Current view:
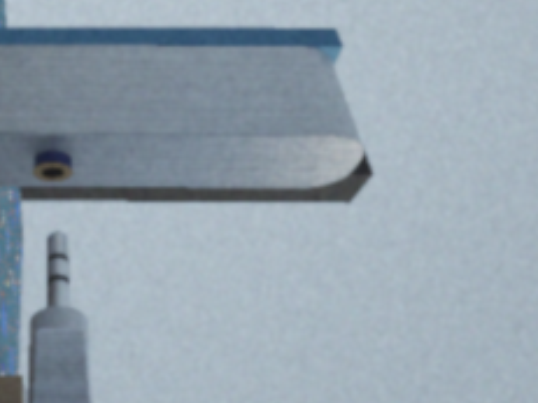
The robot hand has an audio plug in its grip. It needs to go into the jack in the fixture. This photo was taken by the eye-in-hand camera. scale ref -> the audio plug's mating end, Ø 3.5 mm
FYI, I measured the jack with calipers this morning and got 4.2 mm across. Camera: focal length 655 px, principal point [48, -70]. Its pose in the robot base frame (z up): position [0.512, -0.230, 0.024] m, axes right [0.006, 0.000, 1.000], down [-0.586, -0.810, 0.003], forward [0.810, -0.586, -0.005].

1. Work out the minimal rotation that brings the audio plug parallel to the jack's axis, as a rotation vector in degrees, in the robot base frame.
[0, 0, 14]
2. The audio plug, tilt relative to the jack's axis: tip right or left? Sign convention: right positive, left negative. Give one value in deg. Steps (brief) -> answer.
Tip at [57, 235]
10 mm back along its center line: [58, 296]
If it were straight, that would be at [58, 303]
The difference has a component of 0.5 px right
At about 6.66 px/mm, that's 0.5 / 6.66 = 0.1 mm
Its tail end leans asin(0.1 / 10) = 1° that way, so its tip points left
Answer: -1
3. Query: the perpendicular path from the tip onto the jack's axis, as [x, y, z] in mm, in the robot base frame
[-0.1, 0.6, -0.8]
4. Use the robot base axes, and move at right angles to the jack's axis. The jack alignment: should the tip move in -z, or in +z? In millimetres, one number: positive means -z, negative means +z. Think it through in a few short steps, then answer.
Move right ≈ -0.8 mm, along [0.00, 0.01, 1.00]
Move away from the camera ≈ -0.6 mm, along [0.13, -0.99, 0.01]
z: -0.8 × 1.0 + -0.6 × 0.01 = -0.8 mm
Answer: 0.8
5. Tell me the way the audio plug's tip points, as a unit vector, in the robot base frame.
[0.99, -0.11, -0.01]
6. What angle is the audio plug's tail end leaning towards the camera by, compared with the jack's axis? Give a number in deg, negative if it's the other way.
14
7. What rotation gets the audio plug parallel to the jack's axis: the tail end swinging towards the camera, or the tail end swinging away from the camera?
Away
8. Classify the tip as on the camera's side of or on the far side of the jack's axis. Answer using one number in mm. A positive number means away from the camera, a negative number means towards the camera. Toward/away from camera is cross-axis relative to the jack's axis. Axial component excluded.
0.6
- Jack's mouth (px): [52, 172]
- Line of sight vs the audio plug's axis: 54 degrees
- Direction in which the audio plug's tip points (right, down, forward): [0.00, -0.49, 0.87]
